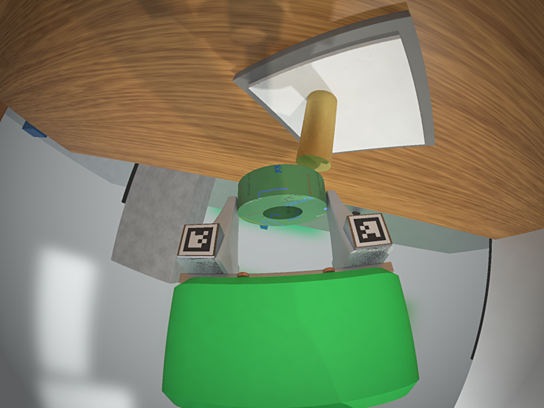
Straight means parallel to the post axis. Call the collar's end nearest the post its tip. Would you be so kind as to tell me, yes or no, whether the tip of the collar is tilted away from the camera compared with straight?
Yes

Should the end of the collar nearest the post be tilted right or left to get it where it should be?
right

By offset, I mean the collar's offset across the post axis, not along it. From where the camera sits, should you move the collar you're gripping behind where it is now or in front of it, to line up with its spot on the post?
In front

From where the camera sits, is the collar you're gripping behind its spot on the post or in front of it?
Behind

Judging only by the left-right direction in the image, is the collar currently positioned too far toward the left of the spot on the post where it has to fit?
Yes
